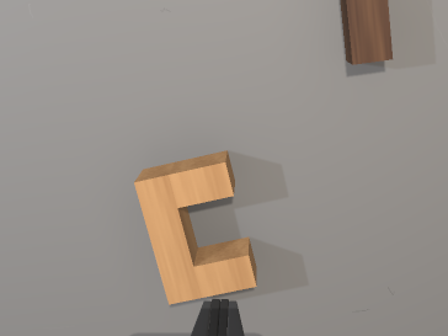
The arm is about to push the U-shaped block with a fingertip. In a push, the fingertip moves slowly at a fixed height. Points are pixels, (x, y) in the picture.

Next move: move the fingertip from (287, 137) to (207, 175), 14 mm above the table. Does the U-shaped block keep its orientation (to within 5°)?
No.
